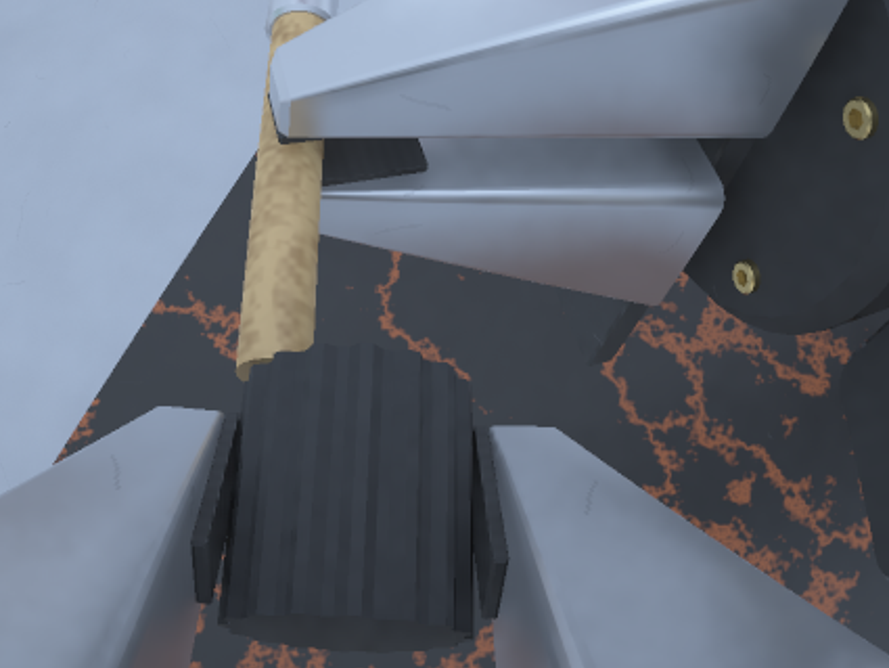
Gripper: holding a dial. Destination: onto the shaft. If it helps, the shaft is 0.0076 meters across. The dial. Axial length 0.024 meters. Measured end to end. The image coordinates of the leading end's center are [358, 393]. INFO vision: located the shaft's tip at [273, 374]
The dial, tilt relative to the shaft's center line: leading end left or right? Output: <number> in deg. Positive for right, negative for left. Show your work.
Leading end at [358, 393]
20 mm back along its center line: [347, 593]
If it were straight, that would be at [355, 594]
The difference has a component of 7.9 px left
At about 11.33 px/mm, that's 7.9 / 11.33 = 0.7 mm
Its back end leans asin(0.7 / 20) = 2° that way, so its leading end points right
So: +2

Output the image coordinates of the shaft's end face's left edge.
[235, 372]

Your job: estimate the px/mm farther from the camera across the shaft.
4.1

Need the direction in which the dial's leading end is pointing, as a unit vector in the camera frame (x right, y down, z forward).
[0.04, -0.75, 0.66]

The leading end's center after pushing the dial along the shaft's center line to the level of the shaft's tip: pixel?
[358, 376]
